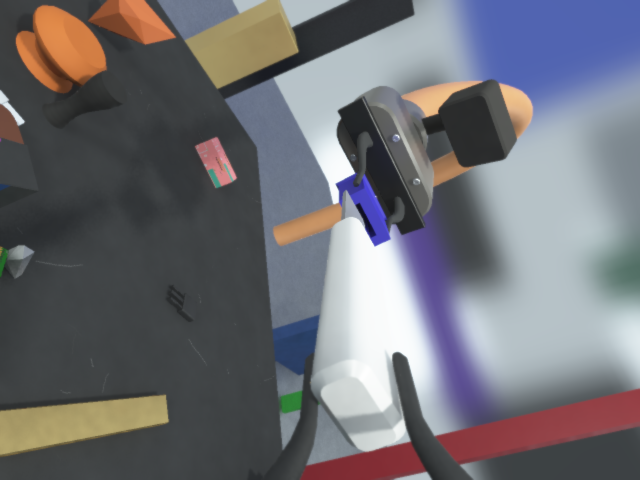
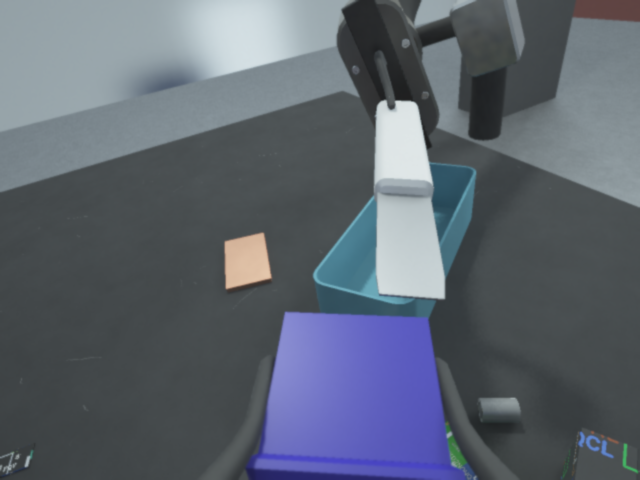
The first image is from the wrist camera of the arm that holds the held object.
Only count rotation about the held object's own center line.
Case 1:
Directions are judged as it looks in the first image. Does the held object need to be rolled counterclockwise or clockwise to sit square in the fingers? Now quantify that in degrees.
29 degrees clockwise

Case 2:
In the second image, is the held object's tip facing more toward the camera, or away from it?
Toward
